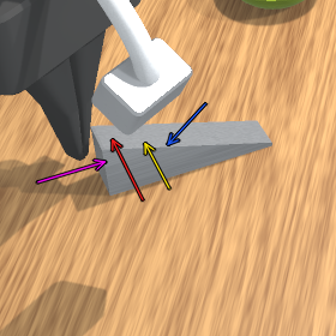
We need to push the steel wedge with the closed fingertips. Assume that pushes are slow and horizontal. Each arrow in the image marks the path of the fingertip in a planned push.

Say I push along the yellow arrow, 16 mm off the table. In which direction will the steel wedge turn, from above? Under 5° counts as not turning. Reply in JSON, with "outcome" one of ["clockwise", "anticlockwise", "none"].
{"outcome": "clockwise"}

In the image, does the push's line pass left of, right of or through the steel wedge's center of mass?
Left of it

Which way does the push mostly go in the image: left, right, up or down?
up

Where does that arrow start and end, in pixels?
From (169, 188) to (145, 143)
